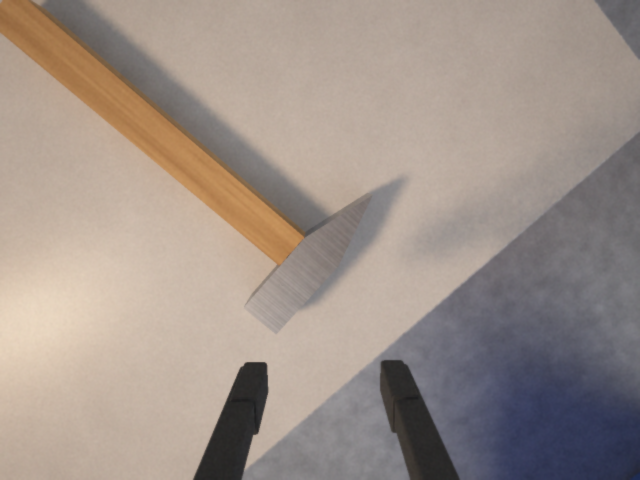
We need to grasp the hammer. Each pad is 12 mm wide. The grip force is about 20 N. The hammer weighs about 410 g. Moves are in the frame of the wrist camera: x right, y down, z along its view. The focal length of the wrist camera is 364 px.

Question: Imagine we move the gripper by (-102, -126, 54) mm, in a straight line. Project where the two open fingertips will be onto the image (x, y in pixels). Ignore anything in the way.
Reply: (98, 115) and (180, 113)

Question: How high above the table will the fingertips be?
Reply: 11 mm

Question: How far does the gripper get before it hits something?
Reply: About 155 mm

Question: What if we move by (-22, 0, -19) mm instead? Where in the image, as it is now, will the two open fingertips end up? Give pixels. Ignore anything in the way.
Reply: (198, 398) and (326, 396)
